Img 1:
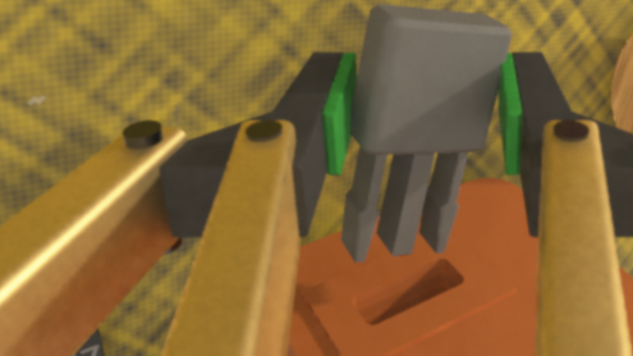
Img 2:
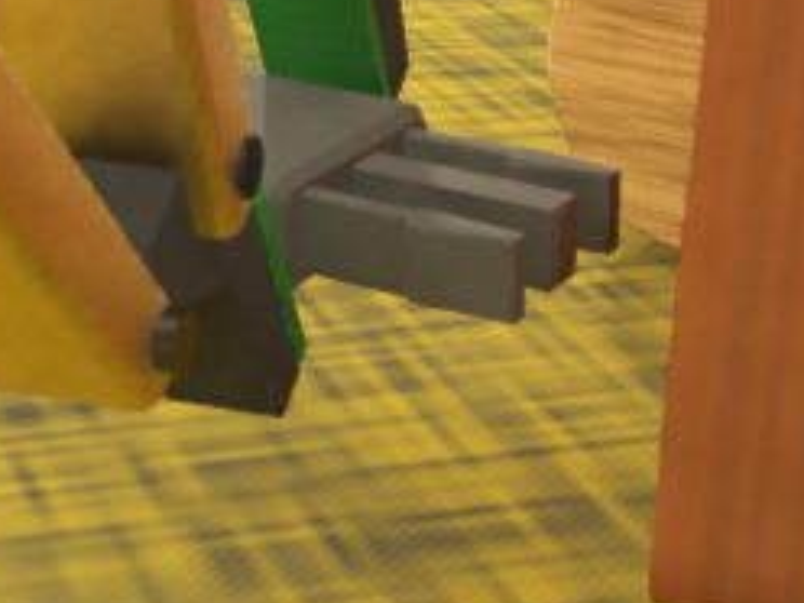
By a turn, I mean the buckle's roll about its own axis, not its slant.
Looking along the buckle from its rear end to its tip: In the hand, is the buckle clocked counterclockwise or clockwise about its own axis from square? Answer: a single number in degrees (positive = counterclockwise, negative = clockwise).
+29.5
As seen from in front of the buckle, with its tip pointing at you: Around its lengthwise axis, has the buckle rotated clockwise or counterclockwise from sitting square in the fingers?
Clockwise
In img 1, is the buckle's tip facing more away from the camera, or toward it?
Away
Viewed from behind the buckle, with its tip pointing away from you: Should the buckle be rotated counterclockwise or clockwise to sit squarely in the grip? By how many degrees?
Clockwise, 29.5 deg
